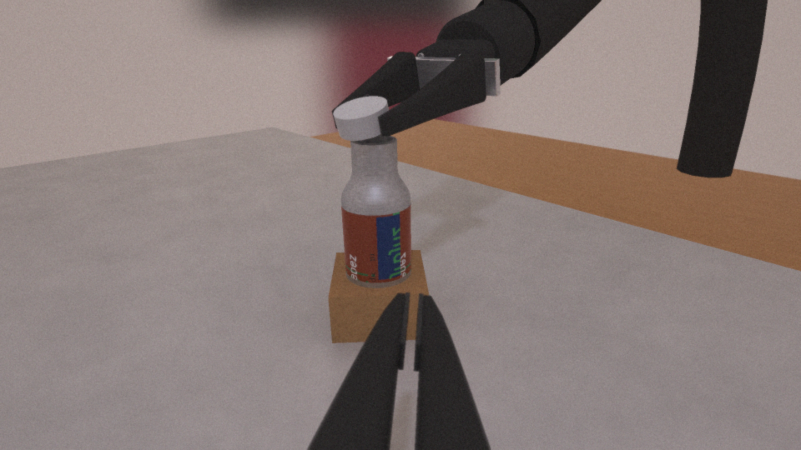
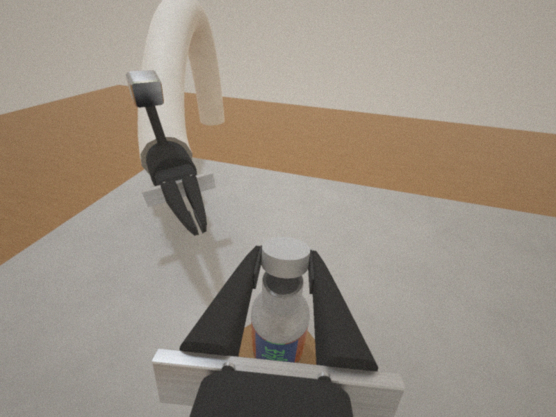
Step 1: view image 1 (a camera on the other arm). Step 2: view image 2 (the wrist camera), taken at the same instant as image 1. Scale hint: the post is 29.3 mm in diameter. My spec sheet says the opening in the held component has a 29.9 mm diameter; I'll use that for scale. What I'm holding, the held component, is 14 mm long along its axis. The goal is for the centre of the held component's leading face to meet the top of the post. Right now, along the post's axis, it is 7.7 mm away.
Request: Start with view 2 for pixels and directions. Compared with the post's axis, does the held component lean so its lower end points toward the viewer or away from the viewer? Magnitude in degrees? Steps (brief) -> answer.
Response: Lower end at (284, 264)
10 mm back along its center line: (285, 252)
If it were straight, that would be at (285, 254)
The difference has a component of 3.1 px away from the viewer
At about 1.07 px/mm, that's 3.1 / 1.07 = 2.9 mm
Its top leans asin(2.9 / 10) = 17° that way, so its lower end points toward the viewer
Answer: Toward, 17 degrees

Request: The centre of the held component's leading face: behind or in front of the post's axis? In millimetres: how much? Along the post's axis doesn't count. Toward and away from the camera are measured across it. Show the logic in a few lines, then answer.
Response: View 2: lower end at (284, 264), post at (282, 279)
View 1: lower end at (365, 128), post at (373, 139)
Let g be the gap along the axis, d the offset away from view 2's camera, and s the offset to the right in view 2
s ≈ 0.3 mm
In view 2 it looks 10.2 mm out along the axis: 0.62 g + 0.78 d = 10.2
In view 1 it looks 6.5 mm out along the axis: 0.98 g - 0.16 d + 0.14 s = 6.5
Solving: g = 7.7 mm, d = 6.9 mm
Answer: Behind, 6.9 mm
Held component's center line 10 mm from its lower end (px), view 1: (361, 113)
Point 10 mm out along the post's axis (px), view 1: (373, 123)
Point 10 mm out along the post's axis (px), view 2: (283, 270)
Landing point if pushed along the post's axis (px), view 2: (284, 272)
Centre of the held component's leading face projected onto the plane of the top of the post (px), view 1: (366, 141)

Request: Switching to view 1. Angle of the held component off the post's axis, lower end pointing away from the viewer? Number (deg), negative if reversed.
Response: 12

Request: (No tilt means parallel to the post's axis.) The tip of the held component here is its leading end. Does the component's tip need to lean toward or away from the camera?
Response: It needs to lean toward the camera.
